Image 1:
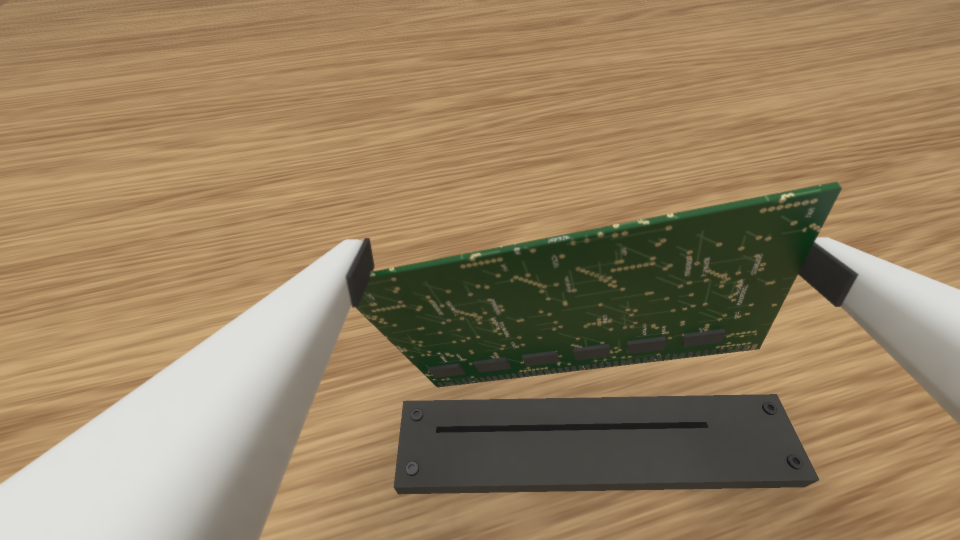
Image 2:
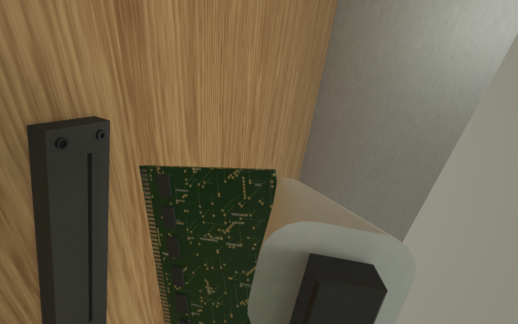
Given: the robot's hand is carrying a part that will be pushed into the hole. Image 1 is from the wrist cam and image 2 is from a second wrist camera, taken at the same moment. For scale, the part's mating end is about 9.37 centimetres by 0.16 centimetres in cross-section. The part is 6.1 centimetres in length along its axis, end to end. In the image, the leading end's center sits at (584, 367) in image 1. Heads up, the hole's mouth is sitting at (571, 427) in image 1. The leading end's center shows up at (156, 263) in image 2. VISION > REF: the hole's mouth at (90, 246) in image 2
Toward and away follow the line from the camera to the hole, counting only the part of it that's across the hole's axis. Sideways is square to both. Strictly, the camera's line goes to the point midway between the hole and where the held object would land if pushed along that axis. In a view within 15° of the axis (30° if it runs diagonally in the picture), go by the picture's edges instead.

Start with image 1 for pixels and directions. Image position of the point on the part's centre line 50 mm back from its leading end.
(560, 273)
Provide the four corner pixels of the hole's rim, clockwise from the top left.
(441, 426), (701, 421), (703, 428), (441, 432)
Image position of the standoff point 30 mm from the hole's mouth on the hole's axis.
(587, 389)
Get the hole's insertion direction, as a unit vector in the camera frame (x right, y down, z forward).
[0.01, 0.65, 0.76]
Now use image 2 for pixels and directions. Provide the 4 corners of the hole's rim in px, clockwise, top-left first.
(87, 157), (91, 156), (92, 317), (88, 320)
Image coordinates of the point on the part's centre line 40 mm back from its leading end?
(233, 278)
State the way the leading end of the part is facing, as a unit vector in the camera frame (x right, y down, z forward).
[-0.93, -0.02, 0.38]
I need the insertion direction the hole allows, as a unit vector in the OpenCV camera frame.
[-0.93, -0.27, 0.24]
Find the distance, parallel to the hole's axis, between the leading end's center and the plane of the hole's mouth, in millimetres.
32.3 mm
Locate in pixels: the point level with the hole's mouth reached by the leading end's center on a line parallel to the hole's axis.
(100, 240)
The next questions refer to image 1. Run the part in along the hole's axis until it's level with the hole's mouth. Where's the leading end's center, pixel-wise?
(568, 411)
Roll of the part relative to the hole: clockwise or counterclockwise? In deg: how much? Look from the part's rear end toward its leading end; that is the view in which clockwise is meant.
clockwise, 1 degree
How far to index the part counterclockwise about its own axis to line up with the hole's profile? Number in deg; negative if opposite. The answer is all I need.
1
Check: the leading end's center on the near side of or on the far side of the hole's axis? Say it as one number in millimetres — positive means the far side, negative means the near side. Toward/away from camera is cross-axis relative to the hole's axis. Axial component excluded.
4.9
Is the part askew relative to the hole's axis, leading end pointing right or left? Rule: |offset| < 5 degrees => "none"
right
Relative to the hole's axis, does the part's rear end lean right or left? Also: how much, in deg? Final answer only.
left, 12 degrees
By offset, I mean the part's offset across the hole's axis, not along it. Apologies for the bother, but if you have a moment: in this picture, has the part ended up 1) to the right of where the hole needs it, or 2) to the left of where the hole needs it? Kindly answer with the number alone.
2
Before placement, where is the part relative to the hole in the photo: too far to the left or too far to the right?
It's too far to the left.
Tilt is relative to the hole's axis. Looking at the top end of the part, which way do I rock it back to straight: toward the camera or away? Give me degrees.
Away from the camera, 11°
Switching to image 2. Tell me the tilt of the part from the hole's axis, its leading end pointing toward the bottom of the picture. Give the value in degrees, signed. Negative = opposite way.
8
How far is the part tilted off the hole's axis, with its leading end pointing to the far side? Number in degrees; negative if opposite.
14
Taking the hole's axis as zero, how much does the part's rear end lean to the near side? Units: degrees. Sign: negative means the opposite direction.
14
